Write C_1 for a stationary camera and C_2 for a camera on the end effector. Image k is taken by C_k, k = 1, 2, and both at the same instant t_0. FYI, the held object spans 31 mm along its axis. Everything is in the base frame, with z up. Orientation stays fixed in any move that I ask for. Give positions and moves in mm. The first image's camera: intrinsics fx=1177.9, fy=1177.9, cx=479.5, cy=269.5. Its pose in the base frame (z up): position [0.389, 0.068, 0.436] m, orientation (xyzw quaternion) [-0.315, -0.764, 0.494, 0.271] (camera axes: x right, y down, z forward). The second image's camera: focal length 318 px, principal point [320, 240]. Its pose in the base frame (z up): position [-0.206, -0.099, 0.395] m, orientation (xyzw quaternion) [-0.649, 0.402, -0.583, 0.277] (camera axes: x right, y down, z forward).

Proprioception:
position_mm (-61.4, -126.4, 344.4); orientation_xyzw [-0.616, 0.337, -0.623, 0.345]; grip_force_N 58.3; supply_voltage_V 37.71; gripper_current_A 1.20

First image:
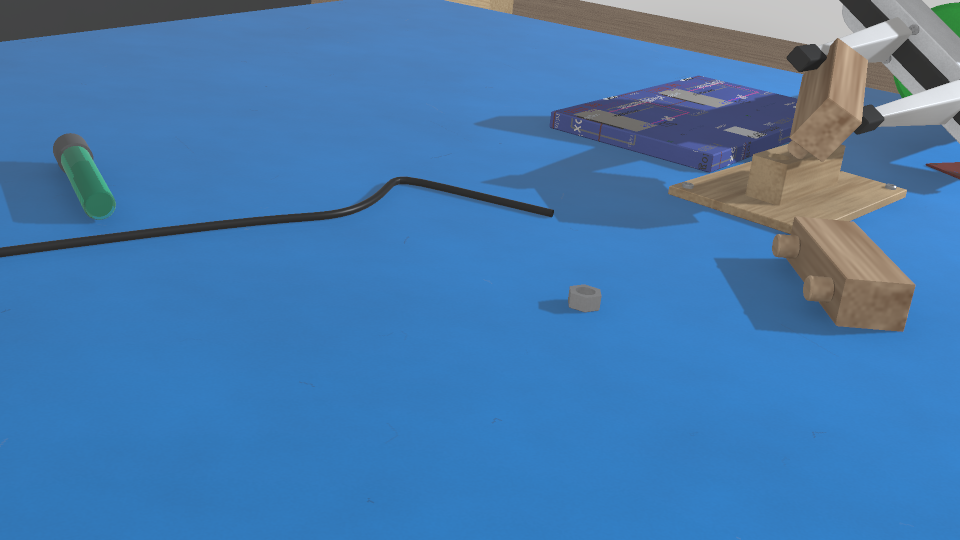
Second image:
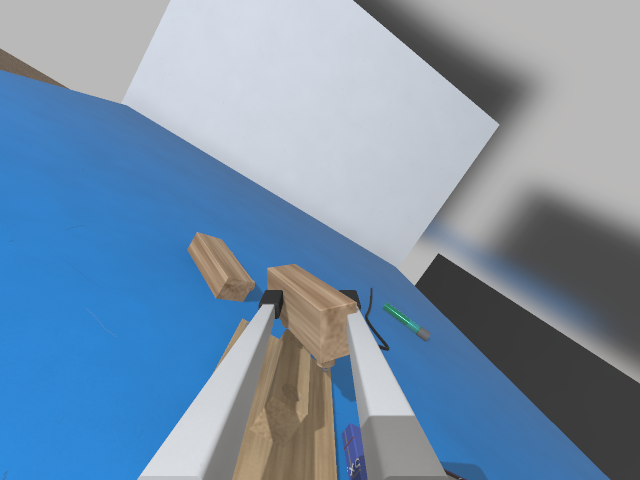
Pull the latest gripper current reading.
1.20 A
